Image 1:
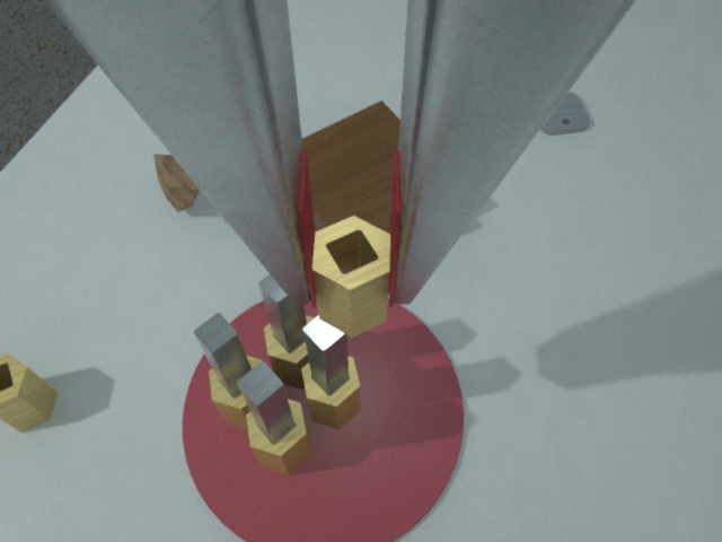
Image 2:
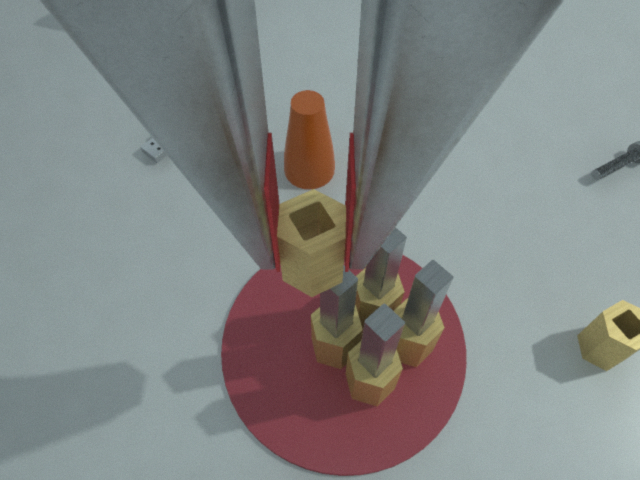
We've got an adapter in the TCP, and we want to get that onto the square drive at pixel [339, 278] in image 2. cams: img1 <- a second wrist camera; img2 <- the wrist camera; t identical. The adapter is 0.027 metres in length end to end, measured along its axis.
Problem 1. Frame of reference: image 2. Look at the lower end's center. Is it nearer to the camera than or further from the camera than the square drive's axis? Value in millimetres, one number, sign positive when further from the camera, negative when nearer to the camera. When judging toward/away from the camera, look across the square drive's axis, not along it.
-2.3
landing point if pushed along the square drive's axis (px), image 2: [313, 284]
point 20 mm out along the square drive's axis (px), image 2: [340, 248]
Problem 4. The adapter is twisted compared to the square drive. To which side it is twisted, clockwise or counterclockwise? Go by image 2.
Clockwise
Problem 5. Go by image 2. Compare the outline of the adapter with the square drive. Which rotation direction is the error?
Clockwise
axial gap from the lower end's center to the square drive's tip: 12.4 mm
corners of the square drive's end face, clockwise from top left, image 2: [319, 278], [339, 261], [359, 279], [338, 297]
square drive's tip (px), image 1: [324, 329]
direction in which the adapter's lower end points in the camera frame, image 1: [0.00, 0.53, 0.85]
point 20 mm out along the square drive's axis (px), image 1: [321, 297]
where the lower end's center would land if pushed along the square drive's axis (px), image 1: [353, 323]
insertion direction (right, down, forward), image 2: [0.00, 0.53, 0.85]
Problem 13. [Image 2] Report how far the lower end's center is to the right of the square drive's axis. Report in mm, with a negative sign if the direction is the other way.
-8.4
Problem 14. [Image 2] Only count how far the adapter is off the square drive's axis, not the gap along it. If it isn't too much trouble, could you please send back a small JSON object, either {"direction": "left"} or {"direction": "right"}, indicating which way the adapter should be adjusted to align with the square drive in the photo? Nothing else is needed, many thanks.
{"direction": "right"}
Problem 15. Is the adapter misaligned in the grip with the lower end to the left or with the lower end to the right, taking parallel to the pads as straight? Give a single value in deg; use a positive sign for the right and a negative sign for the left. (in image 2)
0
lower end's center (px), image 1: [353, 303]
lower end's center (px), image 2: [313, 266]
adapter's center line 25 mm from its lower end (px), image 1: [352, 255]
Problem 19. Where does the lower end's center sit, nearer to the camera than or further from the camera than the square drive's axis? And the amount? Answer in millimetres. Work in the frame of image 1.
further, 1.4 mm
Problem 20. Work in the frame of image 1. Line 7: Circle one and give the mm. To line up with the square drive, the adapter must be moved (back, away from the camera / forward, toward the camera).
Forward, toward the camera, 1.4 mm
